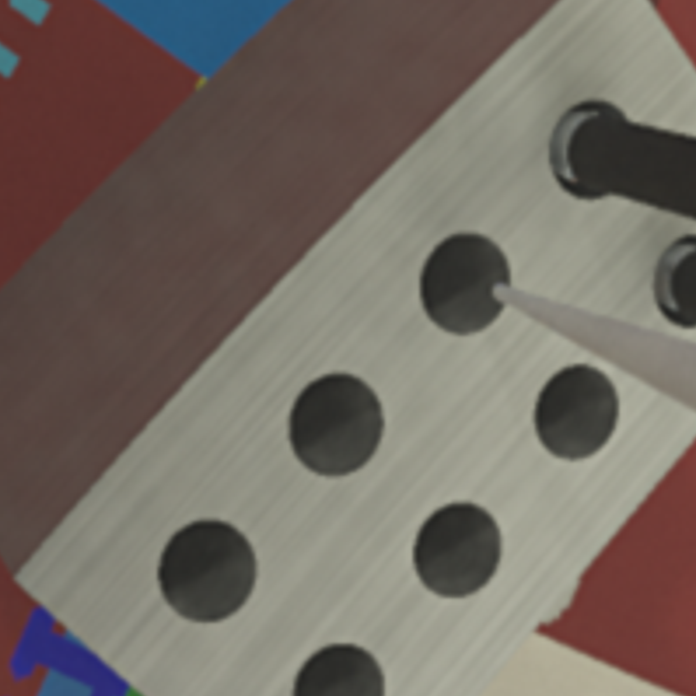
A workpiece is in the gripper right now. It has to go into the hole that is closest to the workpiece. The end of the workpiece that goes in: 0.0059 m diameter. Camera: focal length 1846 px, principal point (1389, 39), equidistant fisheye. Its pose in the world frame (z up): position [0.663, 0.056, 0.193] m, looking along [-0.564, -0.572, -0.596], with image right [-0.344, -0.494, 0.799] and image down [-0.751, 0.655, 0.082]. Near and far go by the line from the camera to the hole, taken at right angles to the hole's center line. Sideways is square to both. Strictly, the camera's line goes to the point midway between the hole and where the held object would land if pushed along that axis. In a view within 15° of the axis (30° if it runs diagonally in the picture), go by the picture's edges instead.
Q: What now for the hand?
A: It's lined up and straight, so guide it straight in.

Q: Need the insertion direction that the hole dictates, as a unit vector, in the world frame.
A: [0.00, 0.00, -1.00]

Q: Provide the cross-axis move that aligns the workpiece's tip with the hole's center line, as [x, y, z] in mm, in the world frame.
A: [-0.1, 0.5, 0.0]

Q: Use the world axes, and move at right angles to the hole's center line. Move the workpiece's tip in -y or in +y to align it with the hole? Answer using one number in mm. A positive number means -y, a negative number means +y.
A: -1

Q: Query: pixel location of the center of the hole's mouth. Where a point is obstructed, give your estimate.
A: (465, 283)

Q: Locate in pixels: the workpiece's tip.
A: (499, 291)

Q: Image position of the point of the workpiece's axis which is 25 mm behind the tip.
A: (658, 360)

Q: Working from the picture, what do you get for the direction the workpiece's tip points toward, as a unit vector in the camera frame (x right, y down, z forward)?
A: [-0.80, -0.08, 0.60]

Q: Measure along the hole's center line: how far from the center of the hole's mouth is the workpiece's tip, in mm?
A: 6 mm

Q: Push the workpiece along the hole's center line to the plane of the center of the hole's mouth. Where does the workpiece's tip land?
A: (469, 277)

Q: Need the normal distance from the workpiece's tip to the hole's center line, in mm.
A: 1 mm
